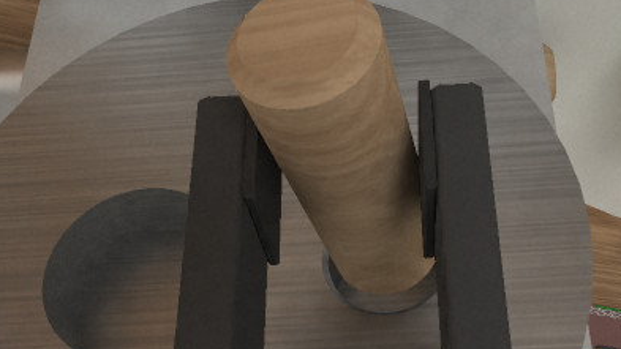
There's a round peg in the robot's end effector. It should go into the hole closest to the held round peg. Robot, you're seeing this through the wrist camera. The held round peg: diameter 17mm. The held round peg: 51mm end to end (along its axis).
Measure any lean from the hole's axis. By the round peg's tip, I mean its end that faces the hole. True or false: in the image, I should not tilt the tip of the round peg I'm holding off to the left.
False
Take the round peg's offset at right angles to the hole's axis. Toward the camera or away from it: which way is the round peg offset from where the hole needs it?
Toward
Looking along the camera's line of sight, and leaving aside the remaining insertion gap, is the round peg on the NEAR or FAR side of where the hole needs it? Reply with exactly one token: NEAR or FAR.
NEAR
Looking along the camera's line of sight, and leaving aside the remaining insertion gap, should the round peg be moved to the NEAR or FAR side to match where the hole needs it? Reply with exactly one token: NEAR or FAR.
FAR
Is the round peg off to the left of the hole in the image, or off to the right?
It's off to the right.
